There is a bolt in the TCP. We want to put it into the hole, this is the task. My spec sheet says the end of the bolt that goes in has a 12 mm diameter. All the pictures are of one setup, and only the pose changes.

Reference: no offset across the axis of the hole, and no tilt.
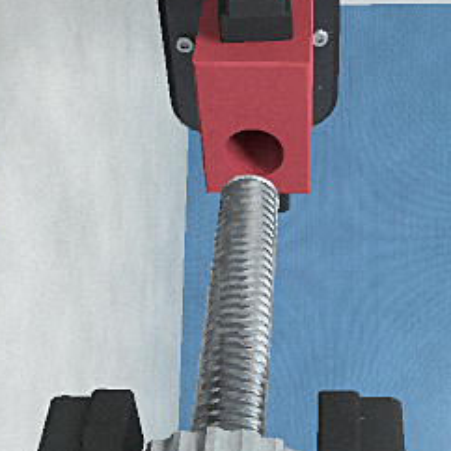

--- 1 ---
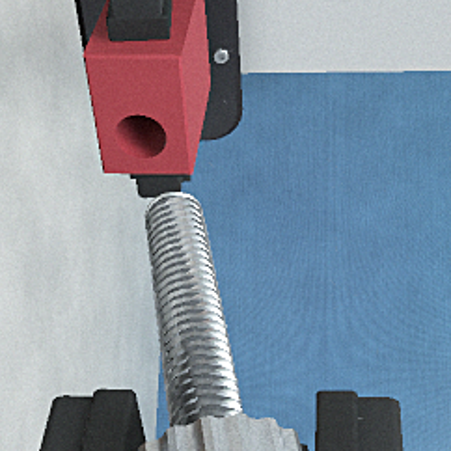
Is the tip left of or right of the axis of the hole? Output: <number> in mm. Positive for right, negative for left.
+11.2
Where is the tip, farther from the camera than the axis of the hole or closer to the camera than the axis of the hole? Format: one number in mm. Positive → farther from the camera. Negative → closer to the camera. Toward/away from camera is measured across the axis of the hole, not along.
-15.8
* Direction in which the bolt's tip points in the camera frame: [-0.23, -0.61, 0.76]

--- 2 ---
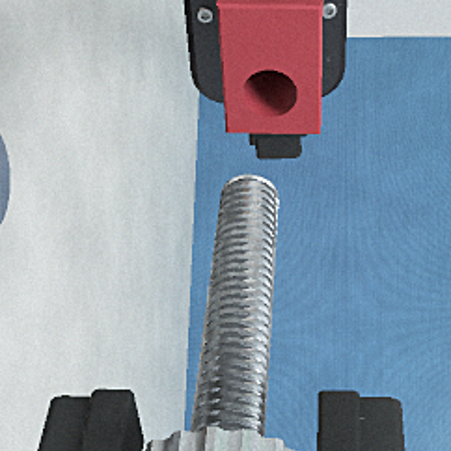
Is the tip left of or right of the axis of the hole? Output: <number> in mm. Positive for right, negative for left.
-2.0
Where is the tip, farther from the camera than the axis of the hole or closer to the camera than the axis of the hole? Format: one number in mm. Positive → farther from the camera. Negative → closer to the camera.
-0.5
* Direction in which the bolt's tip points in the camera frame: [0.00, -0.68, 0.73]

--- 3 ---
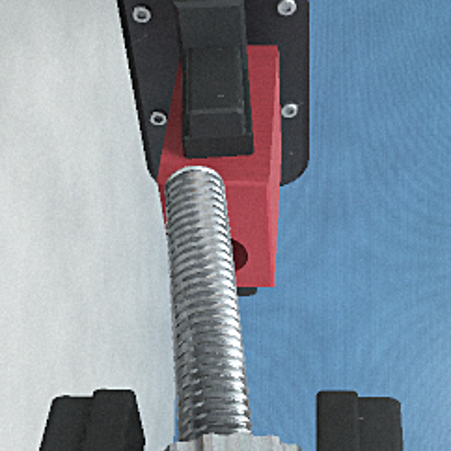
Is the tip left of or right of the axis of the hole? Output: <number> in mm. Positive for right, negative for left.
-6.9
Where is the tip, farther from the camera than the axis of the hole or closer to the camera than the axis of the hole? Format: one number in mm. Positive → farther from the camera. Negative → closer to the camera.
-25.6
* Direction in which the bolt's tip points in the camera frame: [-0.16, -0.72, 0.68]
